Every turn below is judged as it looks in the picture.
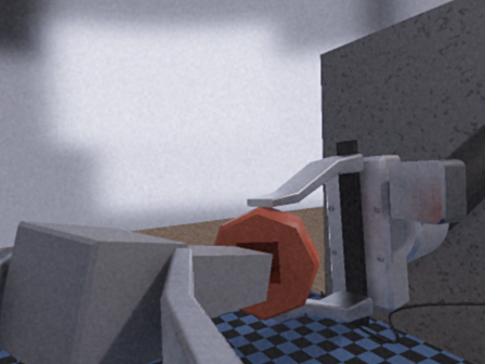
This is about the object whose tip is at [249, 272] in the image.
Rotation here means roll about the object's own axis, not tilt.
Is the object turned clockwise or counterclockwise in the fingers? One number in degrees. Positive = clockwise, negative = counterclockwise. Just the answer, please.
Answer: 10
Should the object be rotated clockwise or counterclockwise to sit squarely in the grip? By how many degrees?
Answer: Counterclockwise, 10°
